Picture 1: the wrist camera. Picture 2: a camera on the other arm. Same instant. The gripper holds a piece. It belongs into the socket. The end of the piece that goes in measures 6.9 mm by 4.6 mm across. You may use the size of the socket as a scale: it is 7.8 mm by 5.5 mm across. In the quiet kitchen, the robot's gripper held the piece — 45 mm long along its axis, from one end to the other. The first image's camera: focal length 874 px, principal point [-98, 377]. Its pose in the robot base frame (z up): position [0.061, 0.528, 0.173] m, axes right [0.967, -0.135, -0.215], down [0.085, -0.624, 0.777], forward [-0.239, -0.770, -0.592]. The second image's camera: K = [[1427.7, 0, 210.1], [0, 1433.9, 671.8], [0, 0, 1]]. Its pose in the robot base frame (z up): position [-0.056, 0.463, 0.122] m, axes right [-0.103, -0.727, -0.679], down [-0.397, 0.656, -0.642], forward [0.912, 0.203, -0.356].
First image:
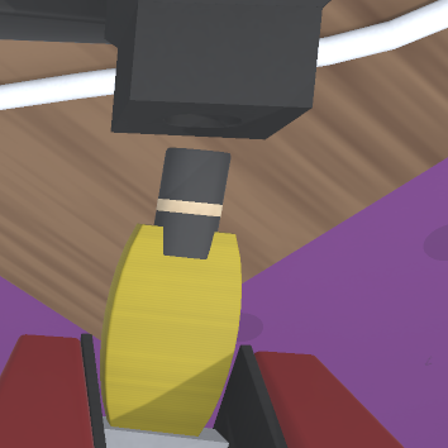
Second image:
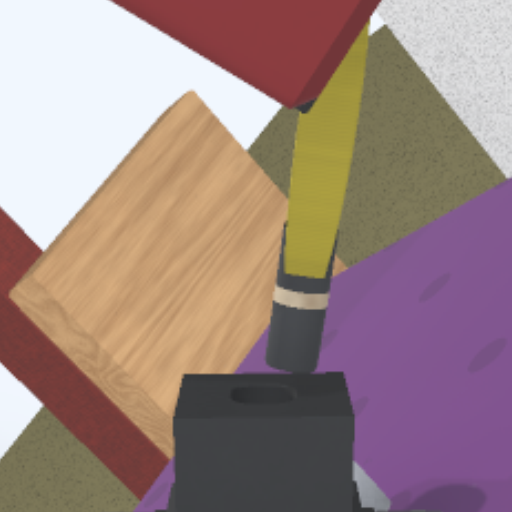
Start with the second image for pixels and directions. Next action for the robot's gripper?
Tilt the piece's back end 8° to the left and 3° away from the viewer, pivoting on its tip. Roll it 3° anticlockwise, as seen from its back end. Move the piece 2 mm to the left. Then guide it straight in.
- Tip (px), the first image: [198, 150]
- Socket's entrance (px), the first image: [202, 121]
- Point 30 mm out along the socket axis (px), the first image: [175, 404]
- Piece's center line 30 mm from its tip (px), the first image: [153, 417]
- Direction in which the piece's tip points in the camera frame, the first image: [0.10, -0.97, -0.22]
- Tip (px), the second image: [291, 362]
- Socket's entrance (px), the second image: [263, 393]
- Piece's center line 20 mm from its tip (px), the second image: [327, 118]
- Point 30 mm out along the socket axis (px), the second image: [261, 15]
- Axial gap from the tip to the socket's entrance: 3 mm
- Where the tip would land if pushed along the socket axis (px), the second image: [291, 392]
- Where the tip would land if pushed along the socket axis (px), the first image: [200, 126]
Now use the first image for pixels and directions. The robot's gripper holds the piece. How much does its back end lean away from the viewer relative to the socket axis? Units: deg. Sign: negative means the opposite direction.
8
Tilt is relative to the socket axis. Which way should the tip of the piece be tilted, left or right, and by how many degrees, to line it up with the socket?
Left, 4 degrees
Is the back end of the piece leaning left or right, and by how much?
Left, 4°
